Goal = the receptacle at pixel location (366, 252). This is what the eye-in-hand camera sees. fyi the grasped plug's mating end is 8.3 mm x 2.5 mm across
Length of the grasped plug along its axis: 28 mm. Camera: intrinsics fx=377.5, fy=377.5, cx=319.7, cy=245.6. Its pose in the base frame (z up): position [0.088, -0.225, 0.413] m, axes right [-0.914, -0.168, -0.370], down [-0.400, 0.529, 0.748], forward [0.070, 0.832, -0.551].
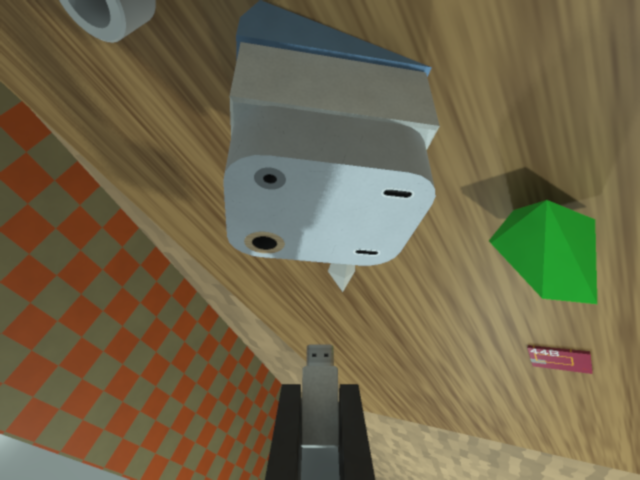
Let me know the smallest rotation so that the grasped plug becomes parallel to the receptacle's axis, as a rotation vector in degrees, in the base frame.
[0, 0, 0]

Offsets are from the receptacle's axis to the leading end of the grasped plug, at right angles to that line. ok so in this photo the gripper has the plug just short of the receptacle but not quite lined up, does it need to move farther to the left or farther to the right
farther to the right

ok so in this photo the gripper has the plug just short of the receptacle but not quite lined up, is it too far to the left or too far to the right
too far to the left

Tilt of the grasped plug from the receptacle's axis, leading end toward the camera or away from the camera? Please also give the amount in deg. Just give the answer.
0°

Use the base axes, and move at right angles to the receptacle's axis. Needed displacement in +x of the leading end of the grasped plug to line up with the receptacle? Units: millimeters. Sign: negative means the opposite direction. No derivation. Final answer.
-16

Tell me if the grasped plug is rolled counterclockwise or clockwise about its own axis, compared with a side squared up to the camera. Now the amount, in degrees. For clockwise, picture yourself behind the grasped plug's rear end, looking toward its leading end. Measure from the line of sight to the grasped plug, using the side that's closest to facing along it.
0°

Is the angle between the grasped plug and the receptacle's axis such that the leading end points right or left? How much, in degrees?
0°

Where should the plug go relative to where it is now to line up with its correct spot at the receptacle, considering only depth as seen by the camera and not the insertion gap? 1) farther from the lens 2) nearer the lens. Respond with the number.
1

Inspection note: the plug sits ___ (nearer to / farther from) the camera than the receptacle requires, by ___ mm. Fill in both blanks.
Nearer to, 4 mm
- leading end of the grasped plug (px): (320, 345)
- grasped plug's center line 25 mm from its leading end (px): (320, 435)
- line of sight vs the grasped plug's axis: 72°
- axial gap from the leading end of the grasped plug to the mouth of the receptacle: 35 mm
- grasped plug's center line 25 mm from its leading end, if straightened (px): (320, 435)
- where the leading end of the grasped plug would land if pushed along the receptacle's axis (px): (320, 248)
